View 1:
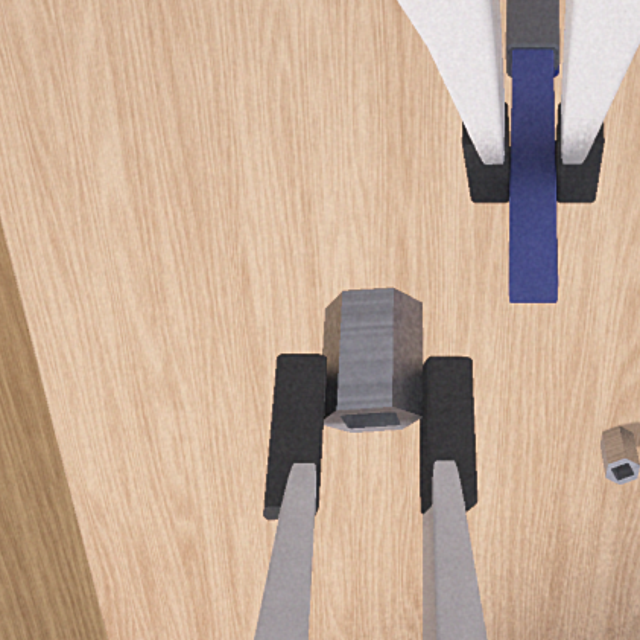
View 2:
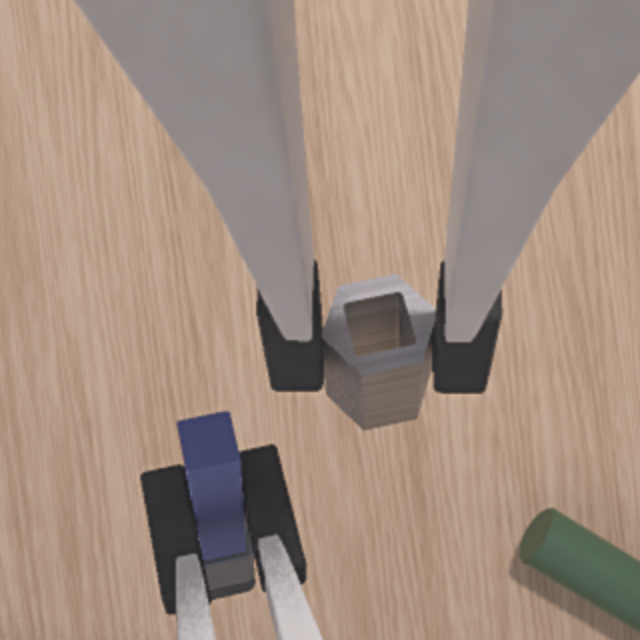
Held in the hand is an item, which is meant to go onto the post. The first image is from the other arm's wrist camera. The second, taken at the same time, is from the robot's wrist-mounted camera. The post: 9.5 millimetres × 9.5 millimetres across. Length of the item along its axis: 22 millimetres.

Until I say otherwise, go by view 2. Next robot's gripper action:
Tilt the item's back end 5 deg to the right, pivoting on its leading end. Move the item 29.1 mm to the left and 12.0 mm nearer to the camera. Then push it straight on.
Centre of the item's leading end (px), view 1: (373,304)
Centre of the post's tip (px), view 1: (533,293)
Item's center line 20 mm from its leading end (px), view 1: (371,407)
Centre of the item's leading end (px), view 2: (378,383)
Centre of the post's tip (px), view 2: (208,440)
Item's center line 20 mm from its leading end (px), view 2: (379,330)
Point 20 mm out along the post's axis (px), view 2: (201,394)
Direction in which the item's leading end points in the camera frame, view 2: [0.04, 0.48, 0.88]
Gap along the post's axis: 0.9 mm
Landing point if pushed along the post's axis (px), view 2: (378,385)
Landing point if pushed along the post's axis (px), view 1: (374,300)
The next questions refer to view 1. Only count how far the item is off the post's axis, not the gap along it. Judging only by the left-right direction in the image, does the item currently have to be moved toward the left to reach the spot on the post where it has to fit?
No
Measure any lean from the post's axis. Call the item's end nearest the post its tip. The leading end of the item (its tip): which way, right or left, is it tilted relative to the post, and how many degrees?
Left, 5°
